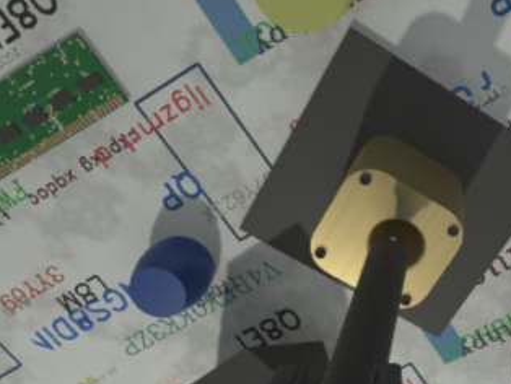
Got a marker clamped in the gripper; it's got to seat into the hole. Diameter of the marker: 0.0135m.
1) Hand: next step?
Shift the marker 3.1 mm further from the camera. Then slide it straight in.
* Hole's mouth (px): (396, 245)
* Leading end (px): (393, 238)
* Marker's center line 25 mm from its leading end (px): (384, 269)
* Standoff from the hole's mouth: 2.1 mm
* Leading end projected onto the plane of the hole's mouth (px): (393, 236)
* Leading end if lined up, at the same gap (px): (395, 247)
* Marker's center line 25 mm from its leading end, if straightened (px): (385, 269)
